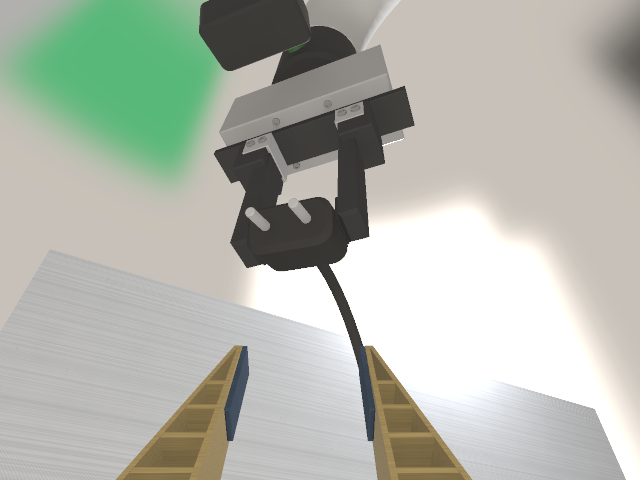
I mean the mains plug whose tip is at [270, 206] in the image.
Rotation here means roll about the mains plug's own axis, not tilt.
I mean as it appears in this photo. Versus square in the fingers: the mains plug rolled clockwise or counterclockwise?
clockwise

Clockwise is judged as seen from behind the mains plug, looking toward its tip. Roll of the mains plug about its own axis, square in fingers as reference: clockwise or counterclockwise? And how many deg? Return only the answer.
counterclockwise, 5°

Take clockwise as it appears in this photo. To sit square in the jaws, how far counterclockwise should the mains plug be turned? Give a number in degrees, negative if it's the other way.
5

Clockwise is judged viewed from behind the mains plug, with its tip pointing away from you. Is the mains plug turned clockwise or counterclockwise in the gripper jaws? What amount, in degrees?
counterclockwise, 5°
